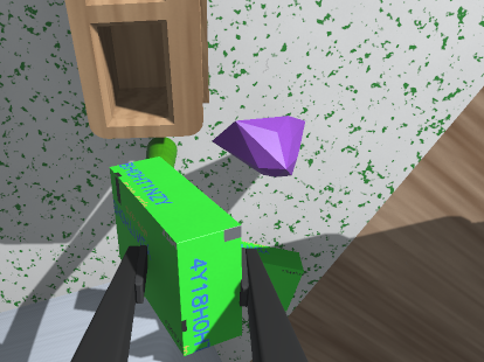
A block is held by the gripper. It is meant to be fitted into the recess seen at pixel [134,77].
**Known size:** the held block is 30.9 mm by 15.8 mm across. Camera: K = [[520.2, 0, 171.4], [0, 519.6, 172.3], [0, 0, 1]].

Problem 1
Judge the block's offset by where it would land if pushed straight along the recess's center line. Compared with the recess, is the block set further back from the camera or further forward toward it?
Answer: Further back
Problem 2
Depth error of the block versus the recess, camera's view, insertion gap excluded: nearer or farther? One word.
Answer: farther
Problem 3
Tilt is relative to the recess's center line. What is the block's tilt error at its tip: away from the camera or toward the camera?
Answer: The tip is off by 21° away from the camera.
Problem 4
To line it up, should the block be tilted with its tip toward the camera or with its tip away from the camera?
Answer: Tilt it 21° with its tip toward the camera.
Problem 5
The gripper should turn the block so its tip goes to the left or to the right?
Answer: So the tip goes to the right.
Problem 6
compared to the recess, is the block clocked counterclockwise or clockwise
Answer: clockwise
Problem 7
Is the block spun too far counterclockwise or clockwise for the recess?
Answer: Clockwise
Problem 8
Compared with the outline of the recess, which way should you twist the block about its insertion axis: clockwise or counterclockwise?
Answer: Twist it counterclockwise.
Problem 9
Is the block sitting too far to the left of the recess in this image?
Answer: No
